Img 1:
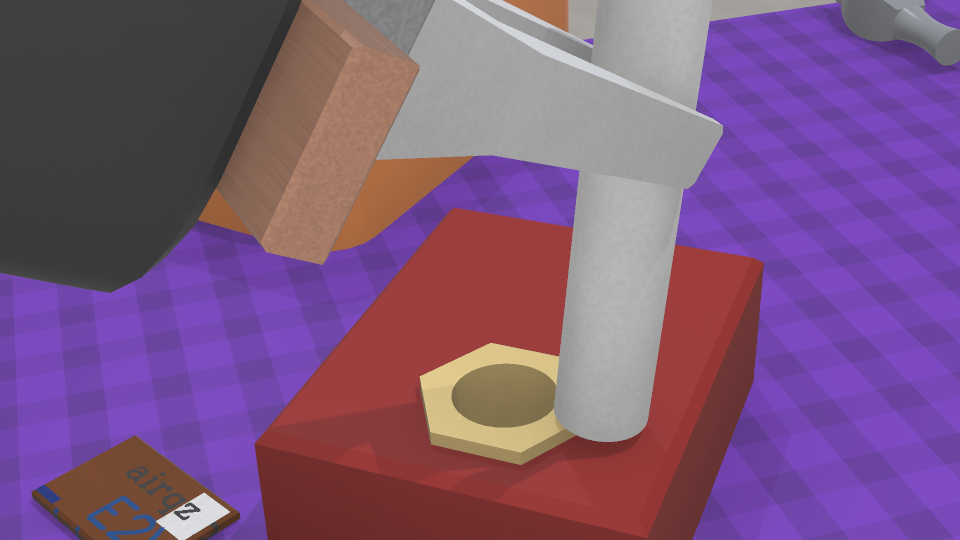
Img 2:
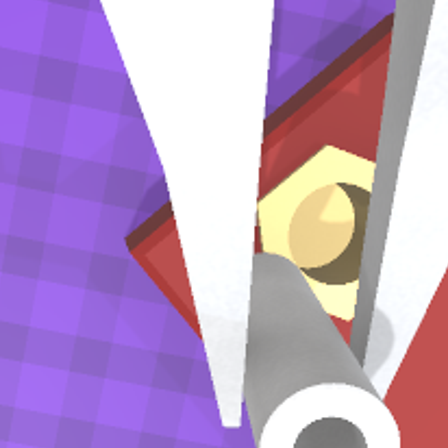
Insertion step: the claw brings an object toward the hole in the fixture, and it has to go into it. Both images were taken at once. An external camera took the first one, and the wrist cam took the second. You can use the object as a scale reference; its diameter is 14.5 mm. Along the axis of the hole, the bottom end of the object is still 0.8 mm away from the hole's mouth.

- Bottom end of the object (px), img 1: (600, 411)
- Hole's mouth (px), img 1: (504, 394)
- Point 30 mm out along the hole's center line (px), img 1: (501, 229)
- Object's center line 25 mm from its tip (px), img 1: (618, 274)
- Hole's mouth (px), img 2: (338, 234)
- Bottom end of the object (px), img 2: (264, 295)
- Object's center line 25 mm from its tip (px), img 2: (278, 328)
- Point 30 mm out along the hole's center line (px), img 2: (382, 252)
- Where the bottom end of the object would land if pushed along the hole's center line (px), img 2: (263, 295)
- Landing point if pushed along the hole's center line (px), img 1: (600, 415)
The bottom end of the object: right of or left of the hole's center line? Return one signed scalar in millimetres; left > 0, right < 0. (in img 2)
+12.2
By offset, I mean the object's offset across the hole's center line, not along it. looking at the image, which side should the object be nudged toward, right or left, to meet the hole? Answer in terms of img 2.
right
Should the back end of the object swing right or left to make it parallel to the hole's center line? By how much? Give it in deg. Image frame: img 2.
3.6° right
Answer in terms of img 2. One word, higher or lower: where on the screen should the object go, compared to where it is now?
higher
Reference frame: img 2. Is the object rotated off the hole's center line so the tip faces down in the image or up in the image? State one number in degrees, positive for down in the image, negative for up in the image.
-3.5
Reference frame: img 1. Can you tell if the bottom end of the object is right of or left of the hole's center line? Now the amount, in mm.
14.9 mm right
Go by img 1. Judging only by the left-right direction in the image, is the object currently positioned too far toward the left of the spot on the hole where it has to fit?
No
